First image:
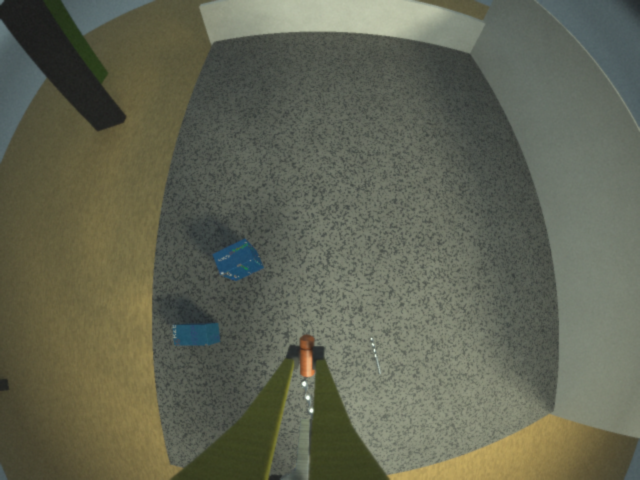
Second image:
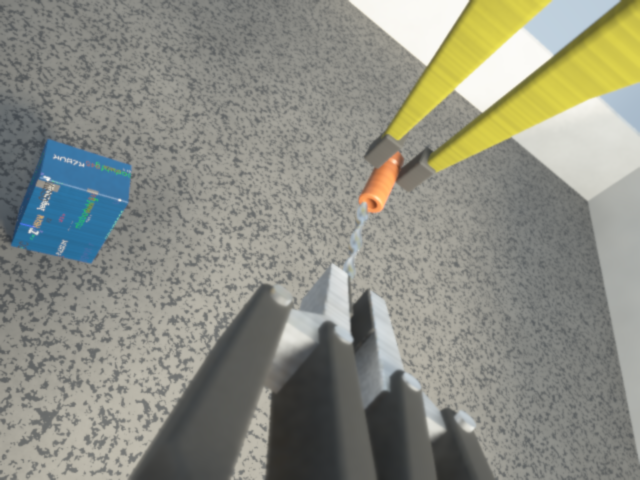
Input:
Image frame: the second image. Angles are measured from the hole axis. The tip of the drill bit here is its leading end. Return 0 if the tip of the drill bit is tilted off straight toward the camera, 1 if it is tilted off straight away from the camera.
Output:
0
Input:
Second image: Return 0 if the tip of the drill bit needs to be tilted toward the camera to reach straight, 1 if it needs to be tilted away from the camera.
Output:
1
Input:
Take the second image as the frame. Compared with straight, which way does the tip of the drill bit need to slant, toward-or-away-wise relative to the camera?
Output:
Away from the camera
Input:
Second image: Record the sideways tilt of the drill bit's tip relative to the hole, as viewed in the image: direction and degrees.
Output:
Left, 10.3°
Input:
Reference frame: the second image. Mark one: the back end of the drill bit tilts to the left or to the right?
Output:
right
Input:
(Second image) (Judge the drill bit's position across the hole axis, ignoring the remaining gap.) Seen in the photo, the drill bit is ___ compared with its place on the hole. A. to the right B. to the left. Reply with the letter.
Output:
B
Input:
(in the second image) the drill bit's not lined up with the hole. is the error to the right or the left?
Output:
to the left
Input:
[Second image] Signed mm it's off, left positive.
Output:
1.3 mm
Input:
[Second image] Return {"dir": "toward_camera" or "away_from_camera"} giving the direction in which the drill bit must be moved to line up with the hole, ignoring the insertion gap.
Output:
{"dir": "away_from_camera"}
